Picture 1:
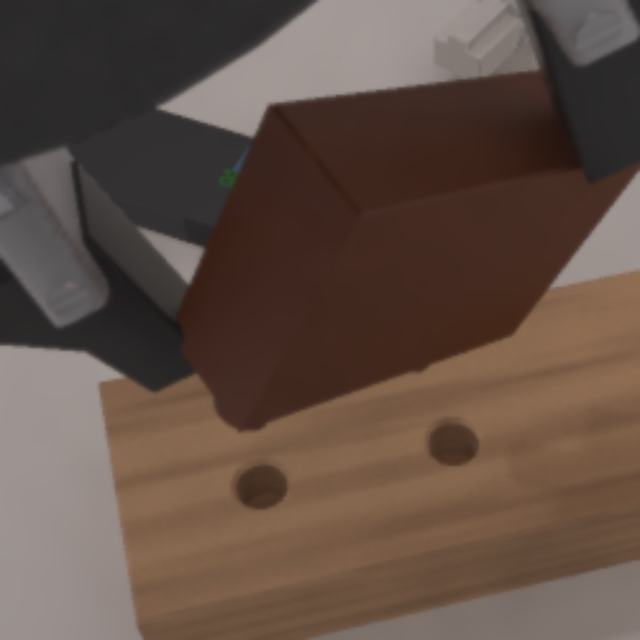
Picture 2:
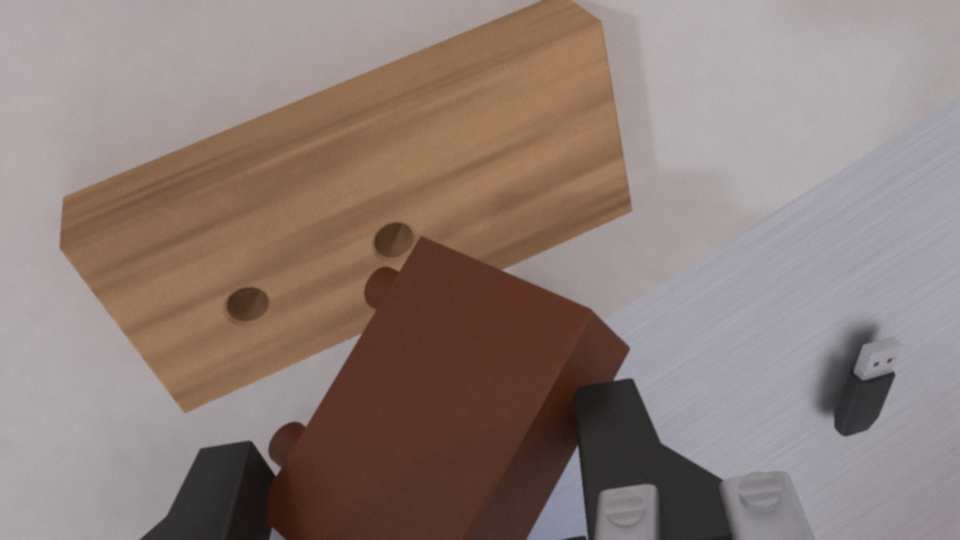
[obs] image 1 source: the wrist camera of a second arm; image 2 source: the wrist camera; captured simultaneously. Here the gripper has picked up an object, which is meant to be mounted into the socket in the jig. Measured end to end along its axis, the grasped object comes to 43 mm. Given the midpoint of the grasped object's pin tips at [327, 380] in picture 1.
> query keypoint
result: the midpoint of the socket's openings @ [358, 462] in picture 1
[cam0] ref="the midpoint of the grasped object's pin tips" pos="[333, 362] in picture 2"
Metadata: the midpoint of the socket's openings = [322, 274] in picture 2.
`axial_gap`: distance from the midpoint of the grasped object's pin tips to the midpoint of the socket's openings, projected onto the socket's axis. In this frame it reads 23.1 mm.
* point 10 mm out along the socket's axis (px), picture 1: [355, 425]
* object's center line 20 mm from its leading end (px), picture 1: [391, 277]
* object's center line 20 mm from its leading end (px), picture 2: [413, 412]
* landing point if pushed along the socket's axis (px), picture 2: [307, 285]
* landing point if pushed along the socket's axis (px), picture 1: [337, 472]
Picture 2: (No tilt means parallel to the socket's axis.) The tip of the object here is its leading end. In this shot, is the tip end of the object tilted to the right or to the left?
It's tilted to the left.
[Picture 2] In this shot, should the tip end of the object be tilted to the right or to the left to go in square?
It should be tilted to the right.
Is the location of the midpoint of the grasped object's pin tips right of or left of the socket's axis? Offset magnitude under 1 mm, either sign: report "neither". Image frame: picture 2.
left
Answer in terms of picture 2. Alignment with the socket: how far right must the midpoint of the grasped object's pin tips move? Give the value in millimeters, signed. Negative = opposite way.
3.4
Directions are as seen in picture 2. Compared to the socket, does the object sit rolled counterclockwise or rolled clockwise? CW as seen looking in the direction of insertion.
counterclockwise
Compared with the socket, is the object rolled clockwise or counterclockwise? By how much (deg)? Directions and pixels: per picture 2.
24 degrees counterclockwise
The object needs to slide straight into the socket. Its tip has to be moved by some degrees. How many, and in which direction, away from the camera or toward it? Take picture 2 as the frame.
2 degrees, toward the camera.
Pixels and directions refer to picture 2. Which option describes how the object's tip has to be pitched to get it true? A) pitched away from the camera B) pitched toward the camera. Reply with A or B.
B
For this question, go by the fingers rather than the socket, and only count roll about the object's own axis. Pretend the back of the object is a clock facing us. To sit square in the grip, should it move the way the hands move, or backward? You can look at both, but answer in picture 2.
It should move the way the hands move, 23°.
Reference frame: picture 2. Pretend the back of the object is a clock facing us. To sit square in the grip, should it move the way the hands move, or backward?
It should move the way the hands move, 23°.
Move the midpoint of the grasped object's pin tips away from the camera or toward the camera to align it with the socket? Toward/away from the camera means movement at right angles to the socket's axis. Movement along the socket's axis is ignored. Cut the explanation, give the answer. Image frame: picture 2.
toward
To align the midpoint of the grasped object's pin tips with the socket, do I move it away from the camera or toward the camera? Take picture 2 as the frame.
toward
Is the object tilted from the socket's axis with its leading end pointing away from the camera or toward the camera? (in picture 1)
toward
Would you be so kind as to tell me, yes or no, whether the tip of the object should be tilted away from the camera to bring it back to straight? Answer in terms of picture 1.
Yes
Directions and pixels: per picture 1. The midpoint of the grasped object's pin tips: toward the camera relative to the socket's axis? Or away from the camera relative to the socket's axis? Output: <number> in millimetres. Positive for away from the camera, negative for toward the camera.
-1.4
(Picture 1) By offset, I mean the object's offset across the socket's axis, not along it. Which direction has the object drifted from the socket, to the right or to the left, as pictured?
It has drifted to the left.
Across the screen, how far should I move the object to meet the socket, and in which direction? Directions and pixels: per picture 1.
3.3 mm to the right
